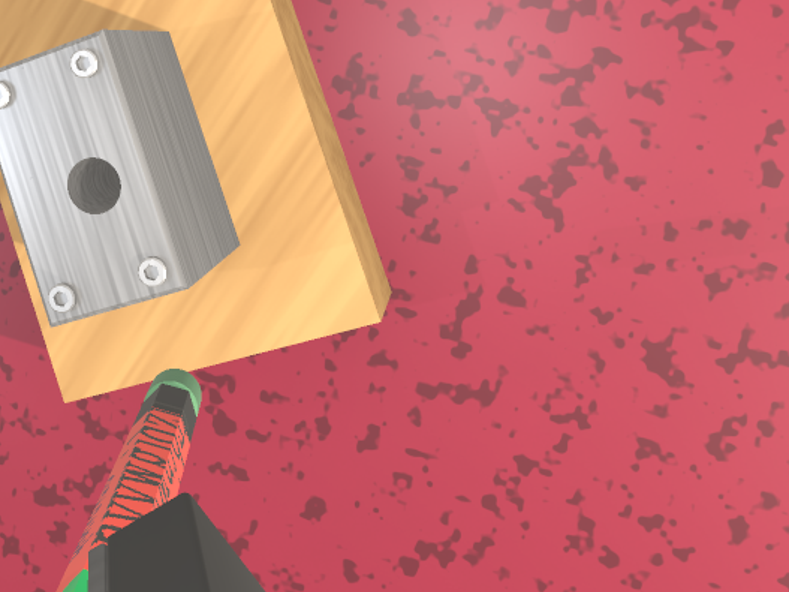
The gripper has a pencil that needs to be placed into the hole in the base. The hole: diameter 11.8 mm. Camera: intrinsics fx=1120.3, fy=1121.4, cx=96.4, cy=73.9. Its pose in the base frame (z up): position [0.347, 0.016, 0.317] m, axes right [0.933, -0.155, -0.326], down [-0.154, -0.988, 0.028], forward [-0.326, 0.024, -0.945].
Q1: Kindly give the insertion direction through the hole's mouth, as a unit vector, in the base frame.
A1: [0.00, 0.00, -1.00]

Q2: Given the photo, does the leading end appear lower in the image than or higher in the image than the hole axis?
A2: lower

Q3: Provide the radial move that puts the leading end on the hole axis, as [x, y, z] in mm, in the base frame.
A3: [-18.5, 36.8, 0.0]

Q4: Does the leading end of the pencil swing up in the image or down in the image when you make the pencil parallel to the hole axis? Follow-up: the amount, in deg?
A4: up, 4°

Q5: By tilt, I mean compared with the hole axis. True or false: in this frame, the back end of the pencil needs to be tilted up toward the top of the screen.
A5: False

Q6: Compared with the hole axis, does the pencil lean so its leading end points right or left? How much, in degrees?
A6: left, 10°

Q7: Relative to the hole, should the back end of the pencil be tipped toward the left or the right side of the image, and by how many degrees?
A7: Toward the left side, 10 degrees

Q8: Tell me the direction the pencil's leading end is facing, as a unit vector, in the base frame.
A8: [-0.18, -0.04, -0.98]

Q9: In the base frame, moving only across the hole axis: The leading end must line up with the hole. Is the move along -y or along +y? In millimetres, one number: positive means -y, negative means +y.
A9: -36.8

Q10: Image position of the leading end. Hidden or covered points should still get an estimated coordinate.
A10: [175, 393]

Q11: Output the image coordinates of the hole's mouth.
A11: [93, 186]

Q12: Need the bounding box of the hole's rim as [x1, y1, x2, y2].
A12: [67, 157, 120, 214]

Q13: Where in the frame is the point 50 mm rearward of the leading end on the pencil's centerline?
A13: [144, 482]

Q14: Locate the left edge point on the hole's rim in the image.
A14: [67, 184]

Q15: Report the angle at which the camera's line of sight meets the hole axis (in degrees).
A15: 20°

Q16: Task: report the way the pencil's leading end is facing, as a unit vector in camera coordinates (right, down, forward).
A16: [0.16, 0.04, 0.99]

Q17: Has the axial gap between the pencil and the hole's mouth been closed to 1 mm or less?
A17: no

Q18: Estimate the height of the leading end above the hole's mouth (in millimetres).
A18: 25.1 mm

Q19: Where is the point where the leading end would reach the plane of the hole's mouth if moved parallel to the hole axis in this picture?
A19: [208, 356]
